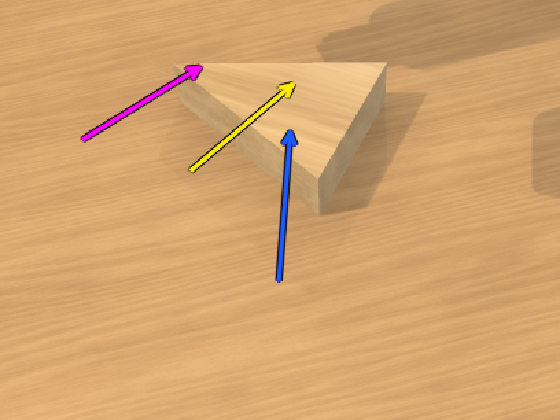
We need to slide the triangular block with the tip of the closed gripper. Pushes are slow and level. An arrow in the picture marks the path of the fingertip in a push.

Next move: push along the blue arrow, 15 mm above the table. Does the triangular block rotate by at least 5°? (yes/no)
yes
